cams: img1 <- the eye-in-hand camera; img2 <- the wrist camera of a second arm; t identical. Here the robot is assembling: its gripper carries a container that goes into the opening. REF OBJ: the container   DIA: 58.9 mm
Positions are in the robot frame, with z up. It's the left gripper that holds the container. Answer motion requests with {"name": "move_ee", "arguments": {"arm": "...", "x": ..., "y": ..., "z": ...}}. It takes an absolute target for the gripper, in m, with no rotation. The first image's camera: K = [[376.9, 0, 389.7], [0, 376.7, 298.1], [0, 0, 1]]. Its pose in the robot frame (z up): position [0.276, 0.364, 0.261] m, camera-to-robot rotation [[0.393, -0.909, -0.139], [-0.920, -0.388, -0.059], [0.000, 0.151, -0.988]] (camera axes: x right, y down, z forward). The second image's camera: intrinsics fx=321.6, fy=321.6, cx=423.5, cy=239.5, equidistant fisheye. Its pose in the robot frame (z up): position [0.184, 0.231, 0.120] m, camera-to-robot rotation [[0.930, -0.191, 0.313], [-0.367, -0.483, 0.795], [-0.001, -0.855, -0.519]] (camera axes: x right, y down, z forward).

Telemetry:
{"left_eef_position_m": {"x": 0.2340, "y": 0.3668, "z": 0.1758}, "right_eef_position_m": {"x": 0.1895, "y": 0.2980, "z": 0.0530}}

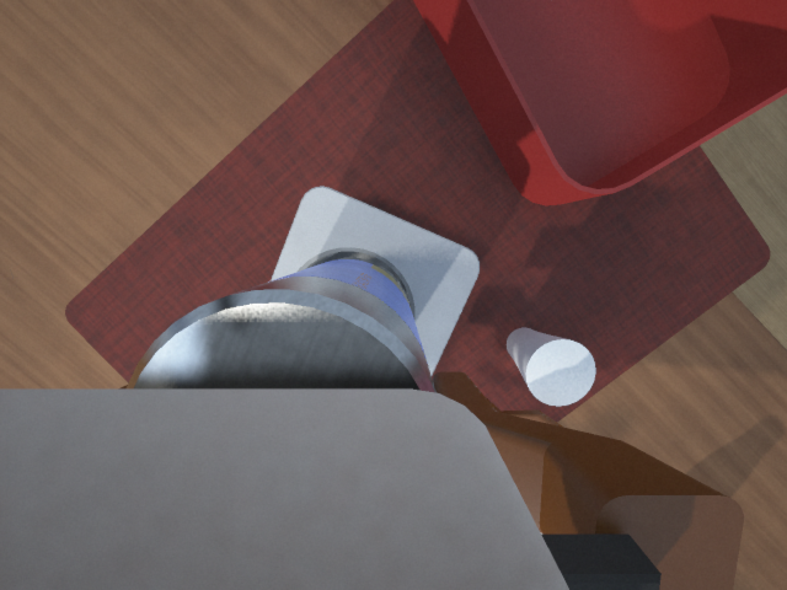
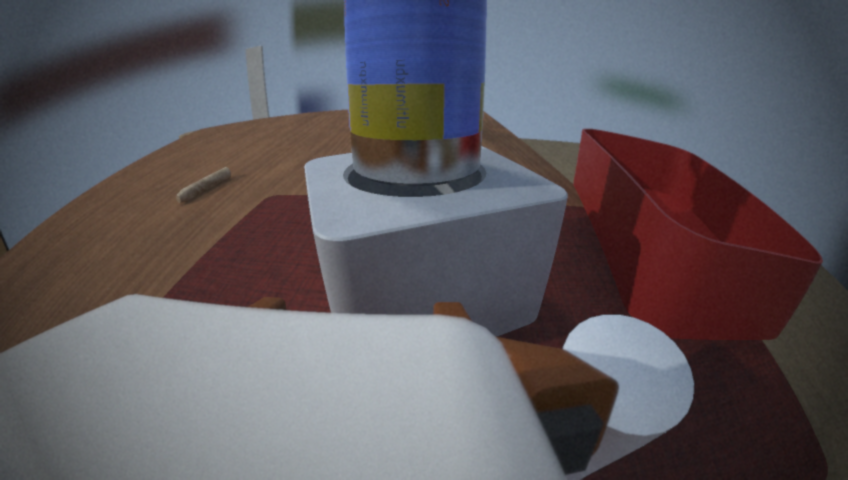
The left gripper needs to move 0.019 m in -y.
{"name": "move_ee", "arguments": {"arm": "left", "x": 0.2340, "y": 0.3478, "z": 0.1758}}
